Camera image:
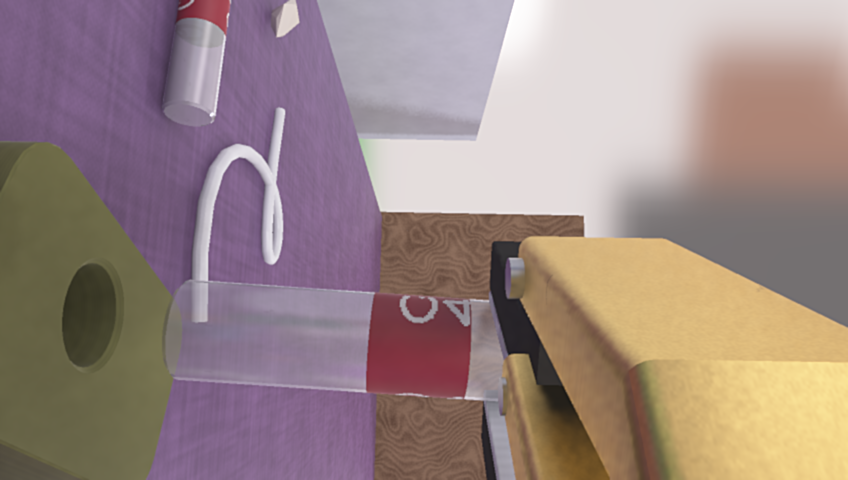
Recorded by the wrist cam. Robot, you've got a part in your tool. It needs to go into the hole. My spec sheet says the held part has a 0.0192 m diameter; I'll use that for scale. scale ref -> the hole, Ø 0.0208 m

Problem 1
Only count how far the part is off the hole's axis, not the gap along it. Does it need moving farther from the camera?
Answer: Yes.
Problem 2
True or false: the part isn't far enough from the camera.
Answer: True
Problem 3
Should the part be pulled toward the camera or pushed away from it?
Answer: pushed
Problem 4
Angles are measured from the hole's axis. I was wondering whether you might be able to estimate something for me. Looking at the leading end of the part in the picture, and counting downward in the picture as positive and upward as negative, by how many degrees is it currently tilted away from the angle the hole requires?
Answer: -3°
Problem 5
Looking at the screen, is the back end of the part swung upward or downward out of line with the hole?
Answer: downward
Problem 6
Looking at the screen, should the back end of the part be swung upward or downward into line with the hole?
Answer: upward
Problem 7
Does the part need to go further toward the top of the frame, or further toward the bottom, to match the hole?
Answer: Further toward the top
